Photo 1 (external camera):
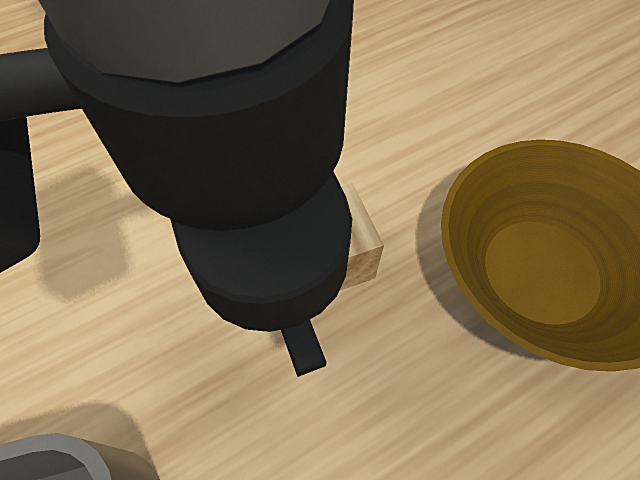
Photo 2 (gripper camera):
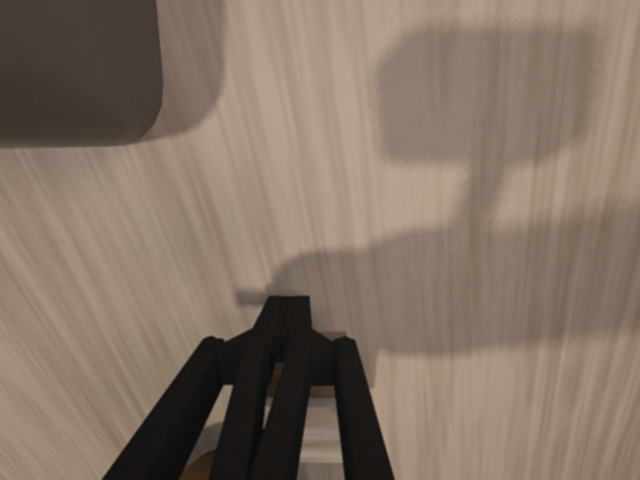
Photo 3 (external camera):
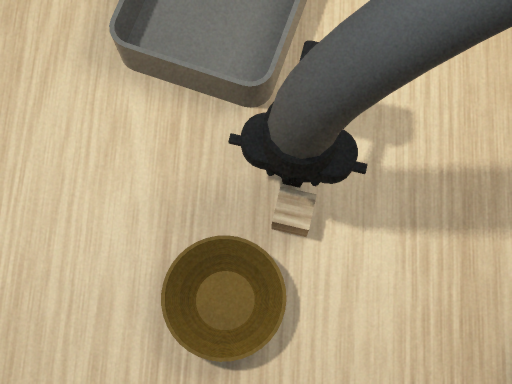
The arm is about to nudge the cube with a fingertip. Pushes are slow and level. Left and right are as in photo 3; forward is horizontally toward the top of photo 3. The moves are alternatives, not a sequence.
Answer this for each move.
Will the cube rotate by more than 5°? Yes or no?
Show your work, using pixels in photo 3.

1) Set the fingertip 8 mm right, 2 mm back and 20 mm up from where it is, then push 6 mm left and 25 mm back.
Center of mass: (293, 212)
Path: (301, 176) to (296, 201)
The line of the push goes through the center of mass.
That leaves almost no lever to turn it.
Answer: No

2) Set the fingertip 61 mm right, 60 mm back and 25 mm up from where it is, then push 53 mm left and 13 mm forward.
Center of mass: (293, 212)
Path: (357, 232) to (302, 220)
Looking along the push, its line passes 9 mm left of the center of mass.
Pushing on the left turns it clockwise.
Answer: Yes
